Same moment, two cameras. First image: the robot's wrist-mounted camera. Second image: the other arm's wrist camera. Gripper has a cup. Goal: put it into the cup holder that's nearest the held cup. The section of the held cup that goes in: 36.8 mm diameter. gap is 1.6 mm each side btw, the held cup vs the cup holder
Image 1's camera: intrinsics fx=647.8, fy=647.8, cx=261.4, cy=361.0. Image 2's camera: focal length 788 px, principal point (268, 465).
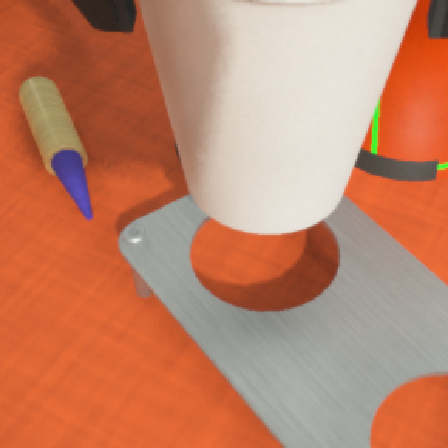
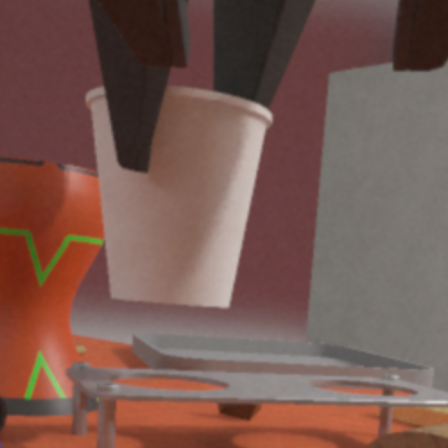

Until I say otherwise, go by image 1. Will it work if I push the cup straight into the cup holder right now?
Yes. It's lined up and straight, so guide it straight in.

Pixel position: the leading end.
(266, 175)

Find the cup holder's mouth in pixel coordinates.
(265, 251)

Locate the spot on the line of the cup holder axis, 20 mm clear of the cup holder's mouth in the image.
(268, 194)

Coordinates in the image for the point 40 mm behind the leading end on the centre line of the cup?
(275, 3)

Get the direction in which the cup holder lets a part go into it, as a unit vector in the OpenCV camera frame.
[-0.03, 0.54, 0.84]

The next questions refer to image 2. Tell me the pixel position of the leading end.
(170, 302)

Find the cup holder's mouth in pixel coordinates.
(168, 381)

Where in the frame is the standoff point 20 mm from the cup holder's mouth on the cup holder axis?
(172, 318)

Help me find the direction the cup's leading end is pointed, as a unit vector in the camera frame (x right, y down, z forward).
[-0.08, 0.97, 0.22]

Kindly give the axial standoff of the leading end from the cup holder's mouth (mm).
25 mm

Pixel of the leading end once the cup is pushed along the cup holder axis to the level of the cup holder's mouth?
(166, 381)

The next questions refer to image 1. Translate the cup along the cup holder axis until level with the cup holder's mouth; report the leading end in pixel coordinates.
(262, 249)

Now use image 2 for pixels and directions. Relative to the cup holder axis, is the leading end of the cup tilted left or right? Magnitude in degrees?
0.0°
